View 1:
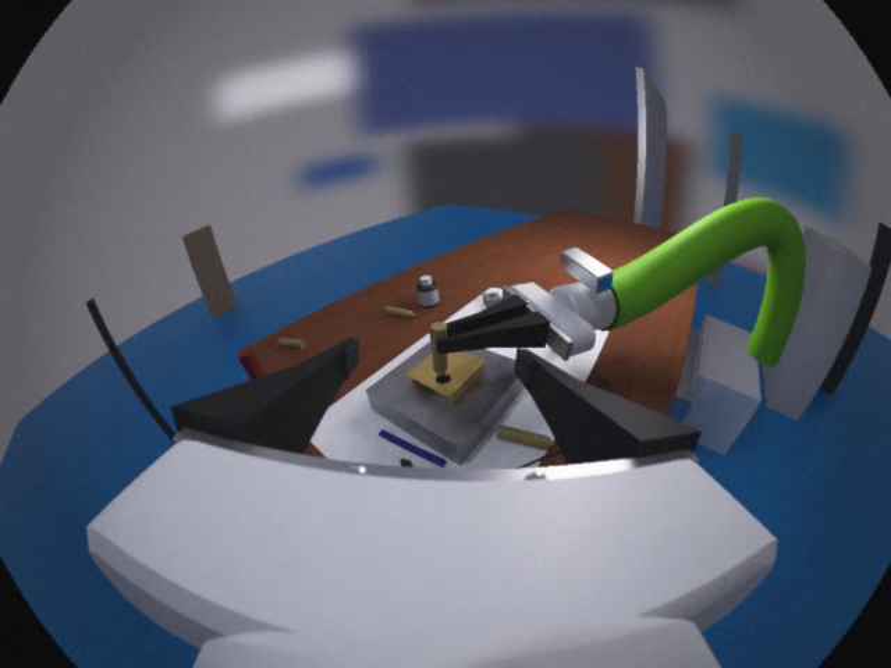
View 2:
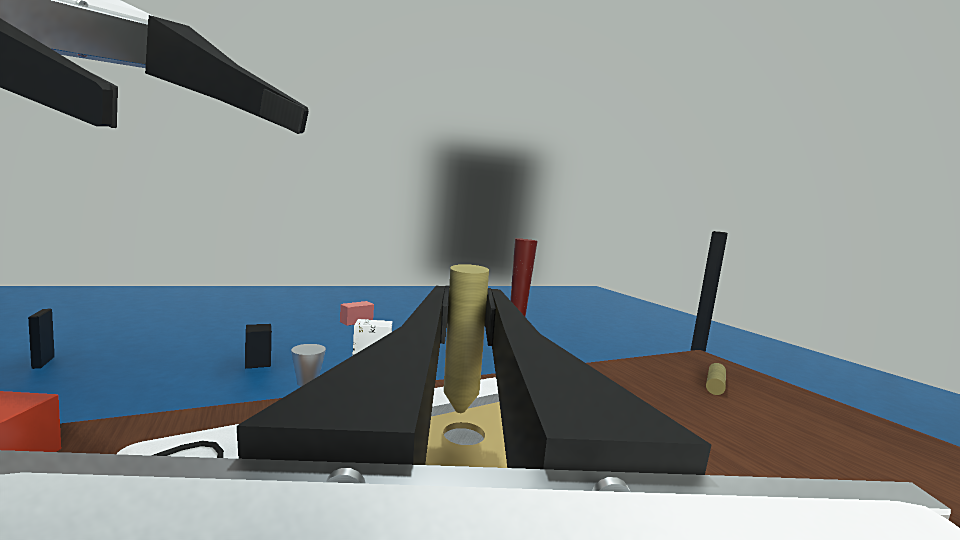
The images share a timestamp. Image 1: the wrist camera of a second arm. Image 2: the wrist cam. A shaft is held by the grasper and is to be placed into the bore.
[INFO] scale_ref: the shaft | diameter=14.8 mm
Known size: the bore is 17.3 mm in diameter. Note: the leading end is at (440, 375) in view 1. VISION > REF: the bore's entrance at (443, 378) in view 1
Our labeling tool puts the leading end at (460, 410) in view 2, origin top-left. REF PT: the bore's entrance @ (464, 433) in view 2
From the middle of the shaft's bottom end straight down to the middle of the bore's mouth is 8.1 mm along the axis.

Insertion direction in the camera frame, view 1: [0.09, 0.84, 0.54]
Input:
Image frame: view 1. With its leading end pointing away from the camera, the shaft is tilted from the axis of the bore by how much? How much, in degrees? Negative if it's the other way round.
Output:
1
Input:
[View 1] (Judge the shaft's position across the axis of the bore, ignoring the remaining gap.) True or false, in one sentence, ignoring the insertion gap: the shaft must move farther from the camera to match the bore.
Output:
True, it must move farther from the camera.
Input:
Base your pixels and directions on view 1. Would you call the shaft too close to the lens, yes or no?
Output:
Yes
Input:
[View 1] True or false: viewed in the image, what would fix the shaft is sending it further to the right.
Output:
True
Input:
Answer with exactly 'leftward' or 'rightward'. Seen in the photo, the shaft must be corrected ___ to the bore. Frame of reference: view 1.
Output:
rightward
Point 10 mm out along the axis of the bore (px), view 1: (442, 371)
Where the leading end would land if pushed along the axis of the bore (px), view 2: (458, 428)
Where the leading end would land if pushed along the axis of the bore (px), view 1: (441, 380)
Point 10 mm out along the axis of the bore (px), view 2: (466, 410)
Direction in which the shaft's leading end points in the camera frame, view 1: [0.01, 0.84, 0.55]
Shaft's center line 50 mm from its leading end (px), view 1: (439, 335)
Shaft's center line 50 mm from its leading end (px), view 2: (468, 294)
